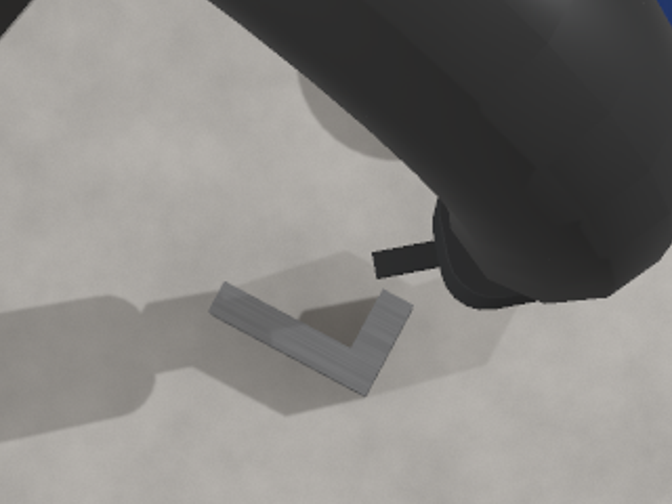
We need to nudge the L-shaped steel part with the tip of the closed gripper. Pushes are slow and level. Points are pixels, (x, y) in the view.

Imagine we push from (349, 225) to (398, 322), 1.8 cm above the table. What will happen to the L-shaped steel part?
It slides, and turns clockwise by about 25° (seen from above).
